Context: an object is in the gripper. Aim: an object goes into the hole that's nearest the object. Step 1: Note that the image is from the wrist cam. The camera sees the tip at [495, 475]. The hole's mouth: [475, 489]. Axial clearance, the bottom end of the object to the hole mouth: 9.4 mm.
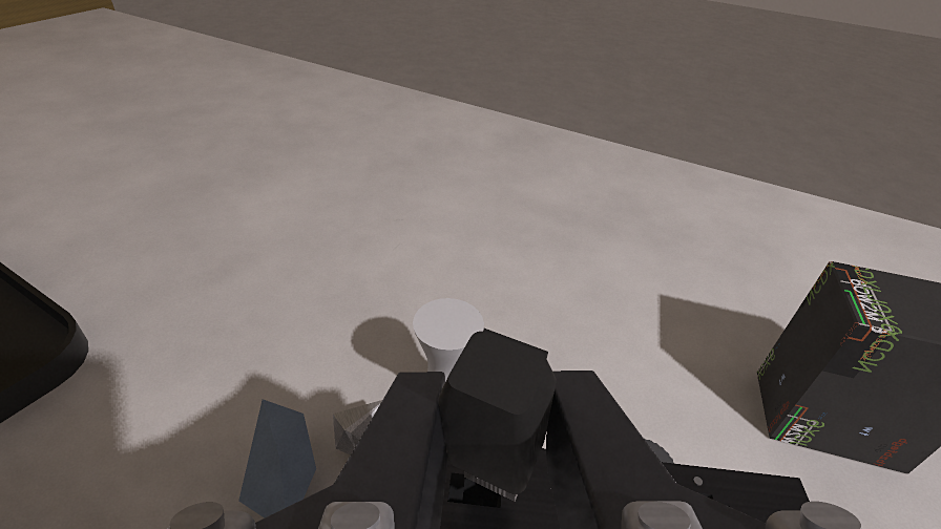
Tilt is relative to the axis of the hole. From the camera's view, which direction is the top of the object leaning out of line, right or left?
Left

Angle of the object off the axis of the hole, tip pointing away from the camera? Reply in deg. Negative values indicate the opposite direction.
9

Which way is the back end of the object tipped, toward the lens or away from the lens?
Toward the lens

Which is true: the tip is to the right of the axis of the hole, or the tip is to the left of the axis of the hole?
right

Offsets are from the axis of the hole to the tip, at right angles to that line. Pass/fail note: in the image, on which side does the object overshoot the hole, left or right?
Right

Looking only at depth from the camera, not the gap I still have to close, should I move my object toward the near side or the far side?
Toward the far side.

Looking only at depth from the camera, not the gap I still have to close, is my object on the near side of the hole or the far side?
It's on the near side.

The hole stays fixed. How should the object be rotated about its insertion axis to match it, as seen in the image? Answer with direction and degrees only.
counterclockwise 21 degrees

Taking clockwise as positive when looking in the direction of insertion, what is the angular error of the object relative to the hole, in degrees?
21°
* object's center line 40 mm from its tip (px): [498, 383]
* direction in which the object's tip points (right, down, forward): [0.03, 0.66, 0.75]
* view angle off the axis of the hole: 27°
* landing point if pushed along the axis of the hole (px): [491, 496]
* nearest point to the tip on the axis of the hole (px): [478, 468]
